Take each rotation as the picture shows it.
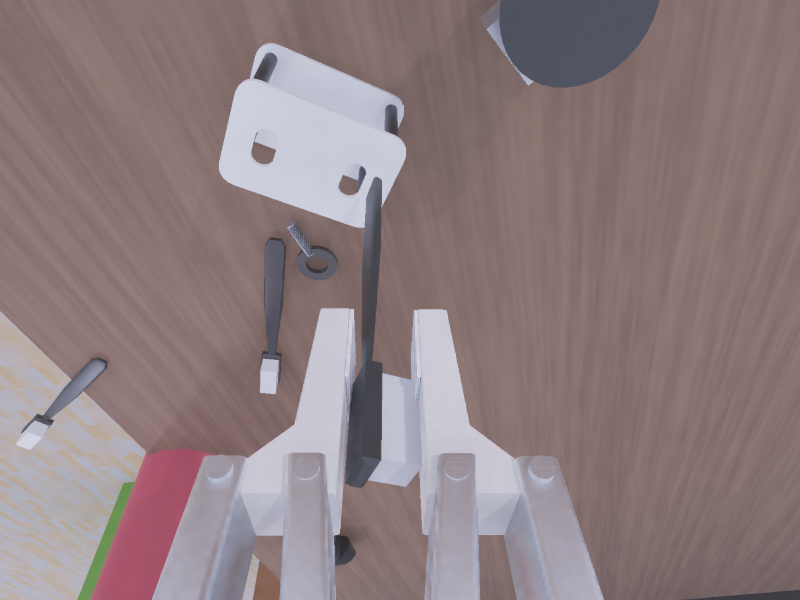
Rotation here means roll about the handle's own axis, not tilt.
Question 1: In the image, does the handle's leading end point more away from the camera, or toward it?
away
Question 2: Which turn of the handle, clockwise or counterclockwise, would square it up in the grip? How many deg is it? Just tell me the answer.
19° counterclockwise
